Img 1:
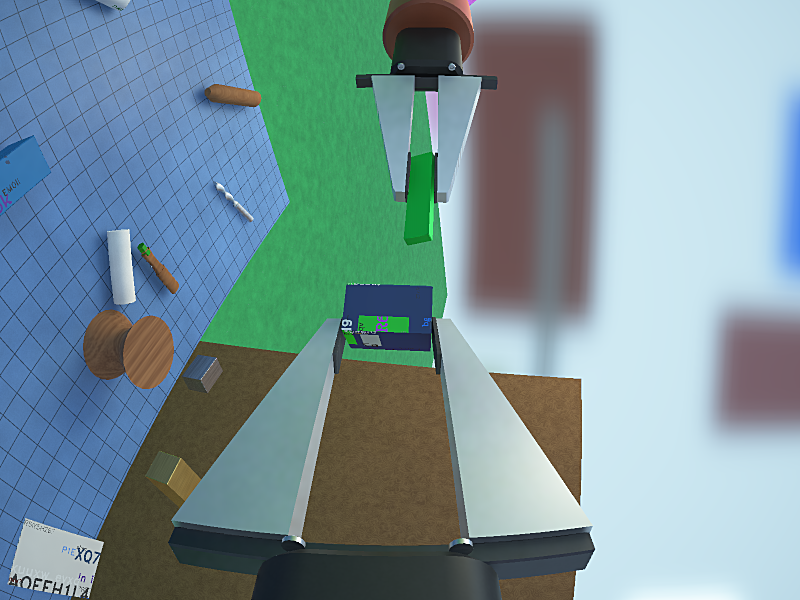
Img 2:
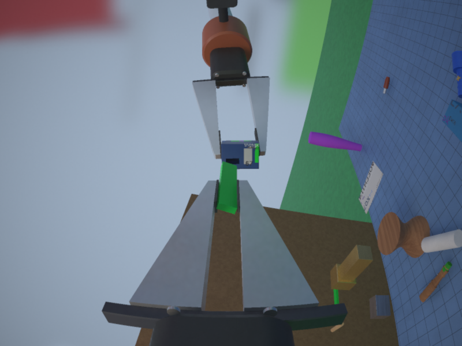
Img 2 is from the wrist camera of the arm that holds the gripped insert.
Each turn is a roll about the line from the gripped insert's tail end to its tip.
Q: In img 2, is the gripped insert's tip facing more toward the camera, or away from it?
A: Away
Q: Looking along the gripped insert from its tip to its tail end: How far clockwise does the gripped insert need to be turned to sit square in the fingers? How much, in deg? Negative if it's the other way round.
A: 20.2
